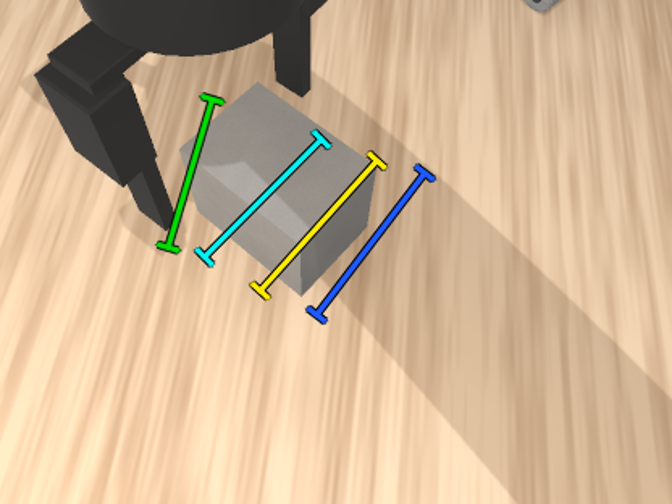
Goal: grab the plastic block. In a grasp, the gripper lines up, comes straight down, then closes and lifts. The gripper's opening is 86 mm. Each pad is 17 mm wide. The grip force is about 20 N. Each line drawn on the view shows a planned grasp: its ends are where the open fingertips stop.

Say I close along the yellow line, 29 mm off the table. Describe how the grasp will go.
It's held firmly, and lifts cleanly.
